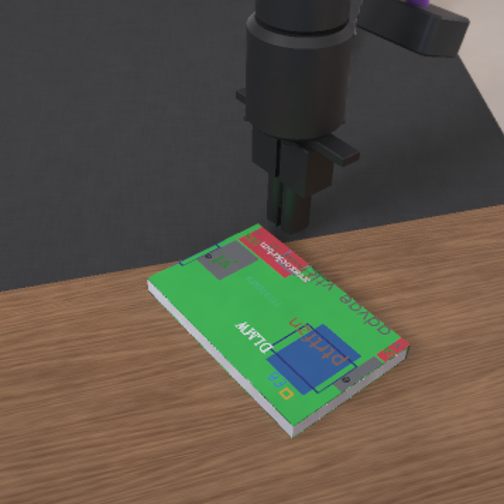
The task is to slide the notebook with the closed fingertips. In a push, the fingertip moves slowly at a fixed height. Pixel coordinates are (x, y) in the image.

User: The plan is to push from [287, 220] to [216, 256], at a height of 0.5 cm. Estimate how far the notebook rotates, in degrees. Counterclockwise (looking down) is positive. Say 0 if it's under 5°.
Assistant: 25
